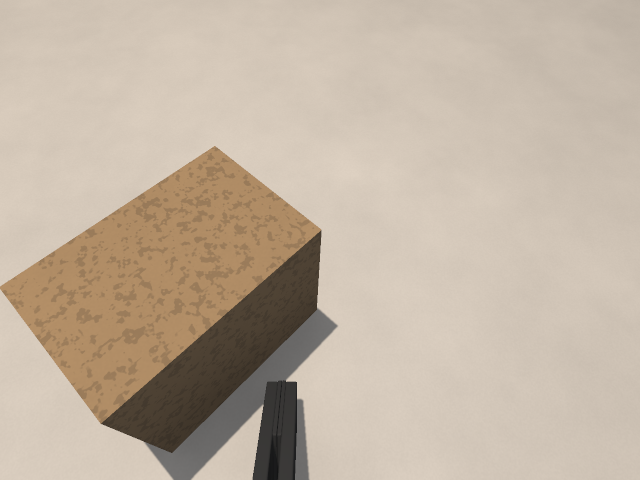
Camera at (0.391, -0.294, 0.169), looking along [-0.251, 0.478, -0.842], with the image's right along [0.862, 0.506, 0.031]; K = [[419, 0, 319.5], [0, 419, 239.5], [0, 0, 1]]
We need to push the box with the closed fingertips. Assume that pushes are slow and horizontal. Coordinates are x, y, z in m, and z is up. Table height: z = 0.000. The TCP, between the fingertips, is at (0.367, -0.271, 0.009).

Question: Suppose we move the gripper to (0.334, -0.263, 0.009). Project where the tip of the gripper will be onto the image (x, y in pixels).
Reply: (221, 339)

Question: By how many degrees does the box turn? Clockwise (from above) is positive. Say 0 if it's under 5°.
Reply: 0

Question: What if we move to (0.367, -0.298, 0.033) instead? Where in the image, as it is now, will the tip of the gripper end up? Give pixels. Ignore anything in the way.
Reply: (225, 472)

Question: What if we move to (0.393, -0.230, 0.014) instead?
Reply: (396, 340)
